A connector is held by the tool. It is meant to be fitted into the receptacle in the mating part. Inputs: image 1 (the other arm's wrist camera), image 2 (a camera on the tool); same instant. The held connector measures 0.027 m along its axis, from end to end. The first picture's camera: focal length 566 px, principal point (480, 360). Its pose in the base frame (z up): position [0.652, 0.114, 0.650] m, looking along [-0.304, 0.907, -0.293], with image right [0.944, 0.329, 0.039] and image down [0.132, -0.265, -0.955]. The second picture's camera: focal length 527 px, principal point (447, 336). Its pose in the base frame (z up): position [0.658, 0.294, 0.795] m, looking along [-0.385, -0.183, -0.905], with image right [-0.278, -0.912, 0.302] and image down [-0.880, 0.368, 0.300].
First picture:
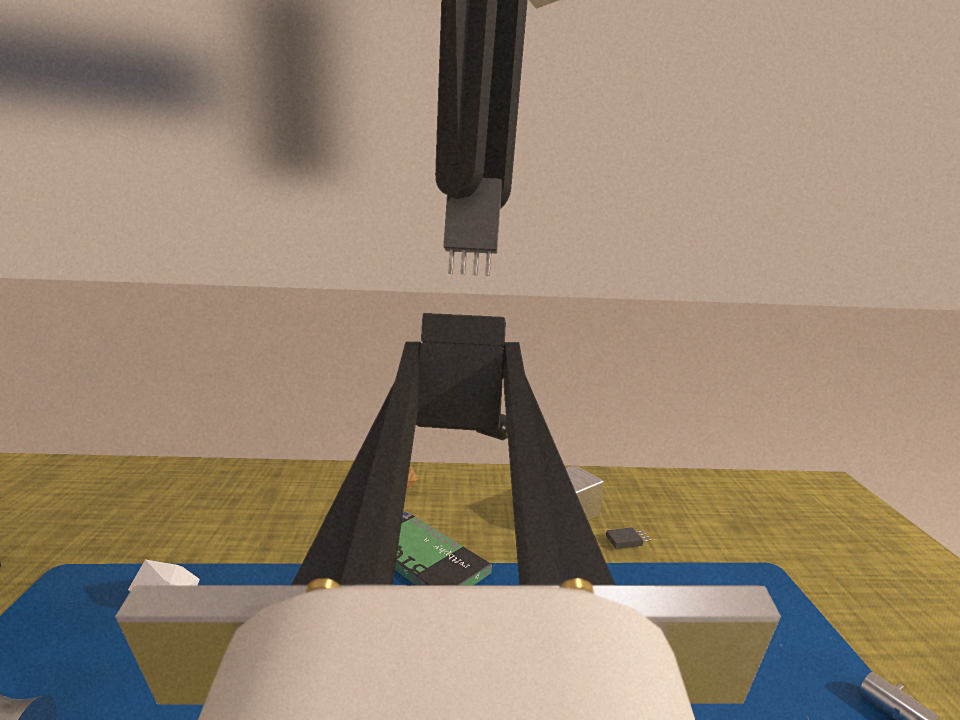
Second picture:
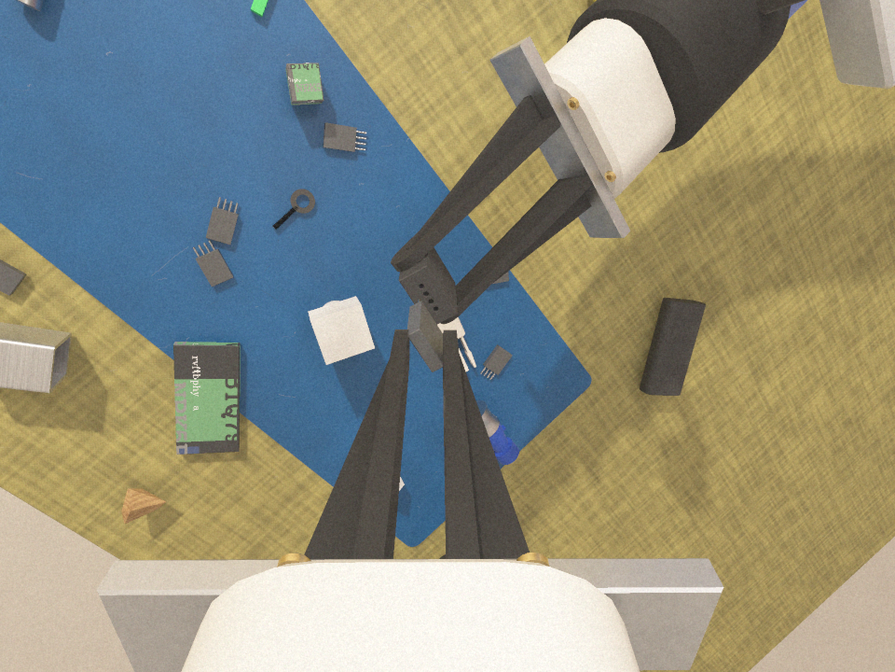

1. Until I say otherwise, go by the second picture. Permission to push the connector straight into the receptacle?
Yes. It's lined up and straight, so push it straight in.
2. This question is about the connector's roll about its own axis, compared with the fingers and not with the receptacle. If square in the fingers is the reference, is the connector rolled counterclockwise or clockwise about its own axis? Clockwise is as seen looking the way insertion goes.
counterclockwise
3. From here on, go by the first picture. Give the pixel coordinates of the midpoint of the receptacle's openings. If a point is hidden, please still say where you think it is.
(465, 317)
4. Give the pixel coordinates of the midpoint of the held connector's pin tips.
(468, 274)
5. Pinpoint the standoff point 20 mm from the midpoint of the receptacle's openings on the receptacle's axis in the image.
(469, 247)
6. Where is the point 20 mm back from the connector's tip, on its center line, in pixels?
(473, 204)
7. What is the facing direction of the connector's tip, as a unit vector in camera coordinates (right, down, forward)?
[-0.07, 1.00, -0.04]
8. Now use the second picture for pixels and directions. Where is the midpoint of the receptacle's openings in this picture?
(428, 298)
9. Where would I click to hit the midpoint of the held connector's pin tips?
(427, 312)
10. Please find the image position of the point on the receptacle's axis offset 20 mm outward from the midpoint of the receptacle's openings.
(427, 323)
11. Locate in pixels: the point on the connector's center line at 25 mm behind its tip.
(426, 348)
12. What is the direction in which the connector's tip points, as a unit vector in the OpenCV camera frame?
[-0.01, -0.47, 0.88]
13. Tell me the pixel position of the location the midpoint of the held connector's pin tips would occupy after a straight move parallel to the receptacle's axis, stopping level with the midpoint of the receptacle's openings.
(428, 297)
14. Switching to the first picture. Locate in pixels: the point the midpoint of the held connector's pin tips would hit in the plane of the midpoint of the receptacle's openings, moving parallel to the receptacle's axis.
(466, 317)
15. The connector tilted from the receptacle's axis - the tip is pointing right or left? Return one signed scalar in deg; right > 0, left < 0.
-0.4
